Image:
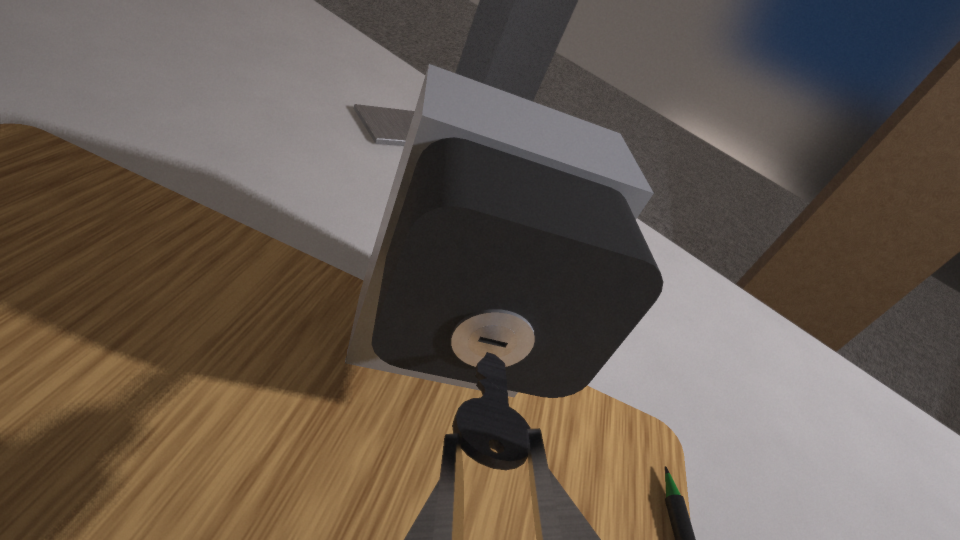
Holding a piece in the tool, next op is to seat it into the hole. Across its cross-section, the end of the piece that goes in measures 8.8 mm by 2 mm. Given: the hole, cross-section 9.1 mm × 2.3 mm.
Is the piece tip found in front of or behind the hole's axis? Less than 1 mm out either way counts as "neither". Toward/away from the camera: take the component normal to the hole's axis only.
Behind

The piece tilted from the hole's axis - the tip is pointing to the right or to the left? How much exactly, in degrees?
0°

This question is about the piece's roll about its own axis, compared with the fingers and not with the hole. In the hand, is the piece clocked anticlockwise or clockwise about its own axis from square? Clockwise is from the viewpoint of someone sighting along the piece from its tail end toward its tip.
Clockwise

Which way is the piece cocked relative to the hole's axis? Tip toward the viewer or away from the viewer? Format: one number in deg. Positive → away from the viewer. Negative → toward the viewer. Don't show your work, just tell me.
14

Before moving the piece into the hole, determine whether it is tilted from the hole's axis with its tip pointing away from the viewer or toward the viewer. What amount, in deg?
Away, 14°
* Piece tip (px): (489, 355)
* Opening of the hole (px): (492, 342)
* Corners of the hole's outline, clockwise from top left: (480, 336), (508, 342), (505, 347), (477, 341)
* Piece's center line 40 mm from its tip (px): (494, 458)
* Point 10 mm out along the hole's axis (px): (494, 368)
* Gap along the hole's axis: 2 mm
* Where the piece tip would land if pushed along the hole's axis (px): (489, 349)
